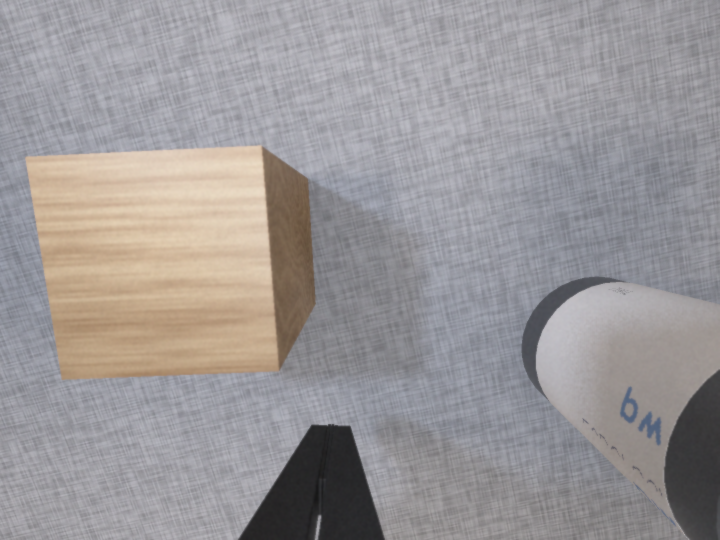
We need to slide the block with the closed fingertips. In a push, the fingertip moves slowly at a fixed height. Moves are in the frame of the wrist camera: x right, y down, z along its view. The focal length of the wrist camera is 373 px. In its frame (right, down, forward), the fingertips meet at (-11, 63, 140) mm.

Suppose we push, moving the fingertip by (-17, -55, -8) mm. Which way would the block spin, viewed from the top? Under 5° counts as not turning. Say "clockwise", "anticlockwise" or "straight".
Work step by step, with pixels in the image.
The push goes from (330, 438) to (282, 293).
In the image, it goes mostly up.
The center of mass is at (216, 253).
The push's line passes right of the center of mass.
Pushing up, right of the center of mass, turns it counterclockwise.
Answer: anticlockwise

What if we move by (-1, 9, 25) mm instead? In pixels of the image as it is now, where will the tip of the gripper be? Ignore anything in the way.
(332, 433)

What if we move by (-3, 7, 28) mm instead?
(329, 425)

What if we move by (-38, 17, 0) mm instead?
(229, 484)
